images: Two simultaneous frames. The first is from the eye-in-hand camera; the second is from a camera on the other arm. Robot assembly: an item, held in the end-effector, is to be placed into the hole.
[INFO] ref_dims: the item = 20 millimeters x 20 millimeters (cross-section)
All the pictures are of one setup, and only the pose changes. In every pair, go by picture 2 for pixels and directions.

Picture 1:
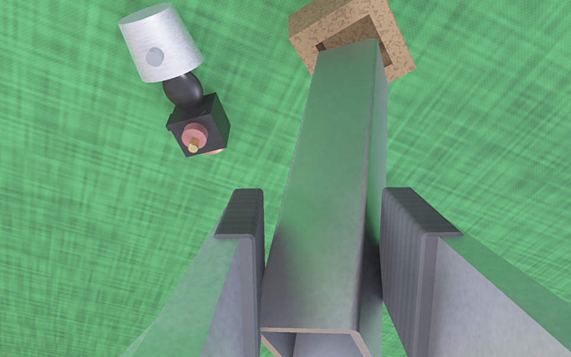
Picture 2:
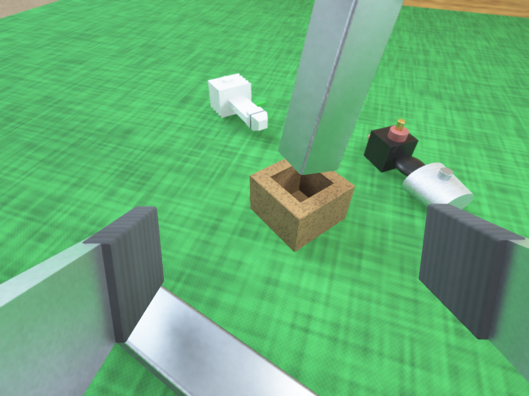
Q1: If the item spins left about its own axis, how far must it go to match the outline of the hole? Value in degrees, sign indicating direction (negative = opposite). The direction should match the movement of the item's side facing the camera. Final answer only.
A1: -11.3

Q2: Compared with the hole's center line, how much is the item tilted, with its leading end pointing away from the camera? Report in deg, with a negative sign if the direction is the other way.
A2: -9.6
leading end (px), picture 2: (307, 159)
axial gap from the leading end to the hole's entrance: 11 mm

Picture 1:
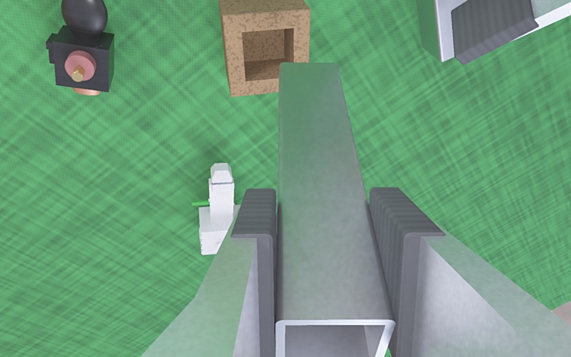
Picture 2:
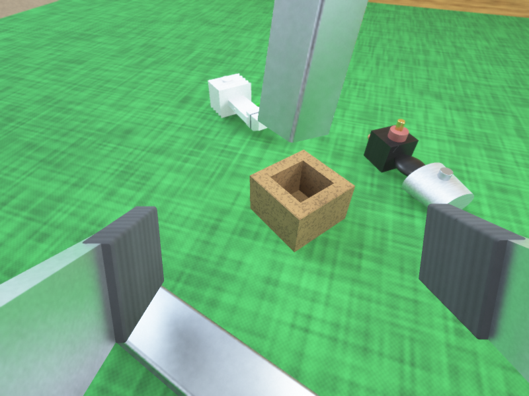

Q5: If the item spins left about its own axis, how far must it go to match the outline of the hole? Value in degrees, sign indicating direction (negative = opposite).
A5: -0.8

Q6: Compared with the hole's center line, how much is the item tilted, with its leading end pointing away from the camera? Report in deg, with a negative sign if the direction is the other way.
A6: -9.5
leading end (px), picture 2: (292, 126)
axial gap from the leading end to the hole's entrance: 31 mm
